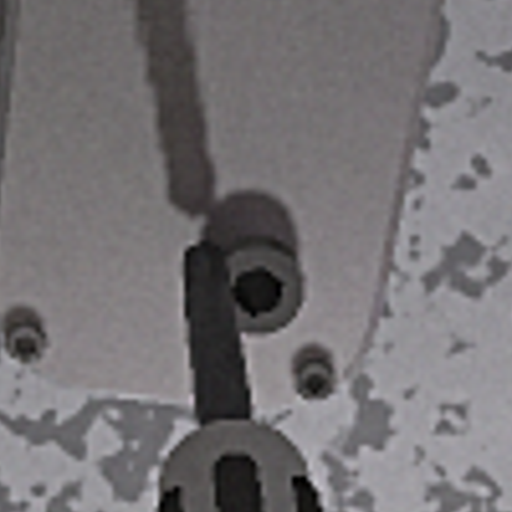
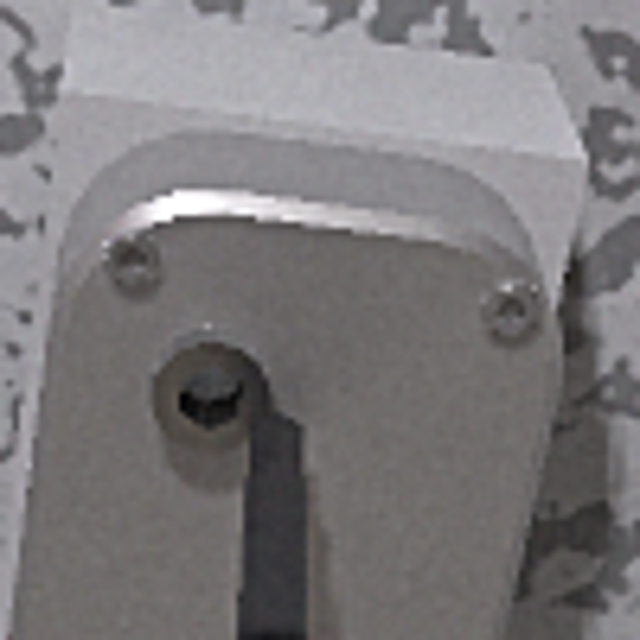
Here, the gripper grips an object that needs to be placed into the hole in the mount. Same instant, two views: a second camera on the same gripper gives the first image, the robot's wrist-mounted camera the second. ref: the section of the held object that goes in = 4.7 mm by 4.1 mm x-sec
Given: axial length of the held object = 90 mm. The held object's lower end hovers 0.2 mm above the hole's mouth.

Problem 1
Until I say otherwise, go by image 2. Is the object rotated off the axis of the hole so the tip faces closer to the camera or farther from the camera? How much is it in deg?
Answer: 0 degrees
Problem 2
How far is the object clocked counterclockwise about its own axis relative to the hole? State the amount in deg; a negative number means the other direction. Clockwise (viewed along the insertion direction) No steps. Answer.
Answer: 6
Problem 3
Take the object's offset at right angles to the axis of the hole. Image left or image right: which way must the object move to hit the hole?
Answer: Image left
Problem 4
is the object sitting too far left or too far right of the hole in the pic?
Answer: too far right
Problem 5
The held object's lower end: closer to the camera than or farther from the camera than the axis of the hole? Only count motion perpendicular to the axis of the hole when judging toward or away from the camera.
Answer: Farther
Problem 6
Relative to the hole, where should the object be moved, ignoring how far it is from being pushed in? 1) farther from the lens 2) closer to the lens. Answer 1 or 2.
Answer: 2
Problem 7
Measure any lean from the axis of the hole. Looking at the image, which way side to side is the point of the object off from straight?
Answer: Right
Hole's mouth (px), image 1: (257, 292)
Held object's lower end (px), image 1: (204, 261)
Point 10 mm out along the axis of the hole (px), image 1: (260, 332)
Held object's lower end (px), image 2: (277, 438)
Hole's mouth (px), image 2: (210, 398)
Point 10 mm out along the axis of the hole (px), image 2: (212, 448)
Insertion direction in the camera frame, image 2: [0.04, -0.49, 0.87]
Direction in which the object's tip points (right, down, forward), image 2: [0.08, -0.48, 0.87]
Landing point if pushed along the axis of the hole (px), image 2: (277, 437)
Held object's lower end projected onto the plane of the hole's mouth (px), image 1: (204, 260)
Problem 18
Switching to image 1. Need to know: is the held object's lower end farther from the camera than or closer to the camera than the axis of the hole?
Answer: Closer
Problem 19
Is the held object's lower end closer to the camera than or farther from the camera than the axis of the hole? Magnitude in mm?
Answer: 3.5 mm closer
